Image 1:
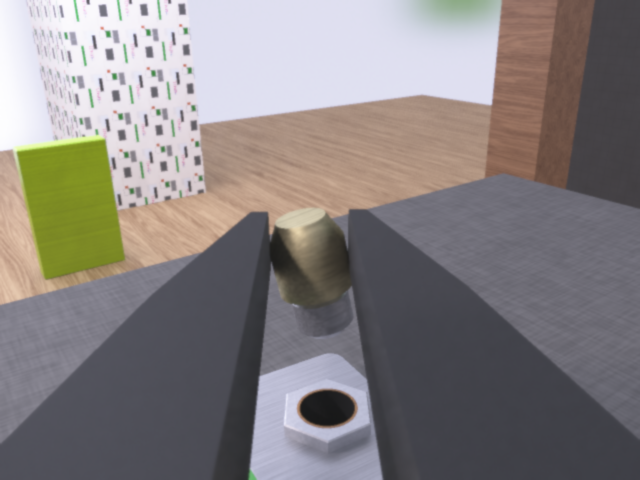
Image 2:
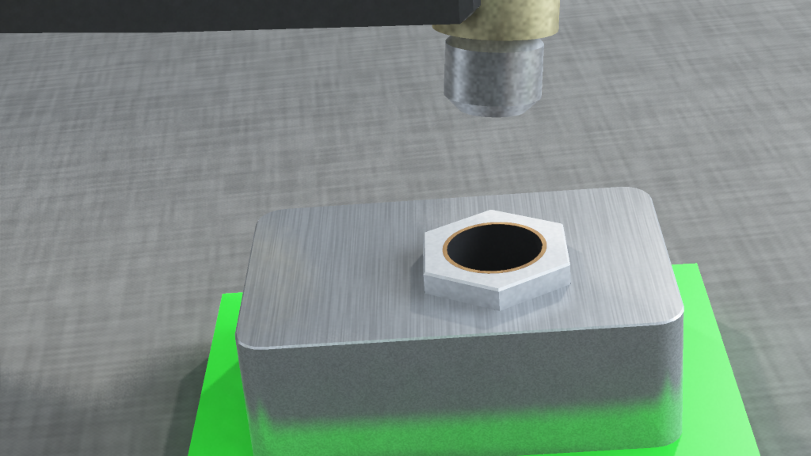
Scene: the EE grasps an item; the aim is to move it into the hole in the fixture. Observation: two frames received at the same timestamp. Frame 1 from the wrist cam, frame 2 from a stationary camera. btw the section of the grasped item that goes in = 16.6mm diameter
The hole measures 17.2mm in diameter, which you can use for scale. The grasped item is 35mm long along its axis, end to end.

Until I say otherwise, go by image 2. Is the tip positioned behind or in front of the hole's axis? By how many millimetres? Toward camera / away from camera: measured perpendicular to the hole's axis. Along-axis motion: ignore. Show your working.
Image 2: tip at x=491, y=108, hole at x=494, y=247
Image 1: tip at x=327, y=327, hole at x=327, y=407
Let g be the gap along the axis, d the offset away from image 2's camera, and s the offset to the right in image 2
s ≈ 0.9 mm
In image 2 it looks 23.6 mm out along the axis: 0.87 g + 0.49 d = 23.6
In image 1 it looks 0.4 mm across the axis (right is positive): -0.87 d - 0.48 s = 0.4
Solving: g = 27.7 mm, d = -1.0 mm
Answer: In front, 1.0 mm
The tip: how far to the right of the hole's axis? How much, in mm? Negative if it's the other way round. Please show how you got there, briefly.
Tip at x=491, y=108, hole at x=494, y=247
Gap along the axis ≈ 27.6 mm
Pushed straight in, it lands at x=499, y=249
Its miss has a component of 4.9 px to the right
Scale that way ≈ 5.58 px/mm
Offset = 4.9 / 5.58 = 0.9 mm
Answer: 0.9
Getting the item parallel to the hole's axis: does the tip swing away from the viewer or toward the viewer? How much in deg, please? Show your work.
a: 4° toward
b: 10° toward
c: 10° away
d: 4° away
Tip at x=491, y=108
10 mm back along its center line: x=494, y=51
If it were straight, that would be at x=489, y=54
The difference has a component of 3.9 px away from the viewer
At about 2.26 px/mm, that's 3.9 / 2.26 = 1.7 mm
Its upper end leans asin(1.7 / 10) = 10° that way, so its tip points toward the viewer
Answer: c
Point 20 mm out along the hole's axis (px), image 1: x=326, y=352
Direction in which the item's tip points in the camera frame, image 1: [0.21, 0.90, 0.38]
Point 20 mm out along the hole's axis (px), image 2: x=488, y=146
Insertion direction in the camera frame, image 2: [0.08, 0.88, 0.48]
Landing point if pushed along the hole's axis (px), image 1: x=328, y=404
